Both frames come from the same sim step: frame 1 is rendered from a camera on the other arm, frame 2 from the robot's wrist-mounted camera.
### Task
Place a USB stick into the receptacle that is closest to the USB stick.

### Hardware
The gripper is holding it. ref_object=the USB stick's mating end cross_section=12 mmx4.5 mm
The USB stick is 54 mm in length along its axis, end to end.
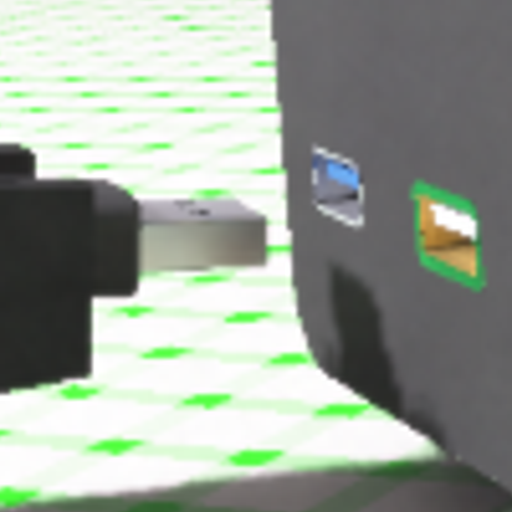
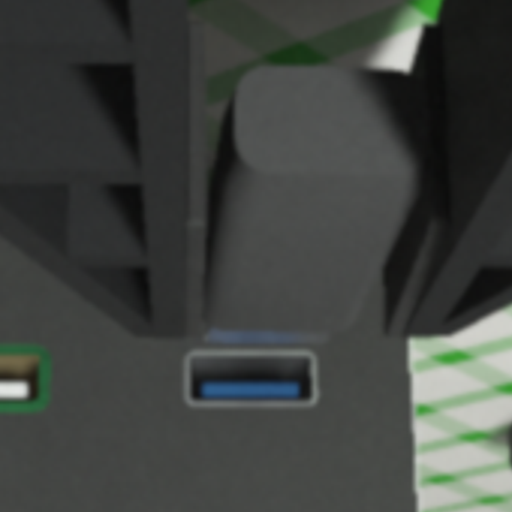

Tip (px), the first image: (252, 231)
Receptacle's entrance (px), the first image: (336, 186)
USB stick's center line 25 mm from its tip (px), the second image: (291, 243)
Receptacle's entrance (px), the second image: (250, 378)
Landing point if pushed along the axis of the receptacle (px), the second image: (262, 350)
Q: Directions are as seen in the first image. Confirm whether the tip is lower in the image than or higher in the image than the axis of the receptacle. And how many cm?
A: 0.28 cm lower
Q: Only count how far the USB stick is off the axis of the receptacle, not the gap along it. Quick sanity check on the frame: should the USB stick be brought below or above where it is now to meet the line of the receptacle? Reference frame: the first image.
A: Above
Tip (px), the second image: (266, 321)
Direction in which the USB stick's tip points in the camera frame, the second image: [-0.05, 0.29, 0.95]
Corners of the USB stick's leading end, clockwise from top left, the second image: (205, 298), (326, 300), (327, 344), (205, 342)
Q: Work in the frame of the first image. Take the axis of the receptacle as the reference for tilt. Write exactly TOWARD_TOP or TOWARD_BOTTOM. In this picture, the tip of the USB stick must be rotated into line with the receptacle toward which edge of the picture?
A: TOWARD_TOP
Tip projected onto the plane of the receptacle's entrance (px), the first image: (335, 218)
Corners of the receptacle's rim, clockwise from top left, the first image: (312, 150), (357, 168), (362, 224), (317, 204)
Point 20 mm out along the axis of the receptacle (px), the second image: (258, 305)
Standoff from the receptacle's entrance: 0.81 cm
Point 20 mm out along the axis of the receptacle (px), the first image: (128, 218)
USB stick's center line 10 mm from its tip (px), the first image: (145, 236)
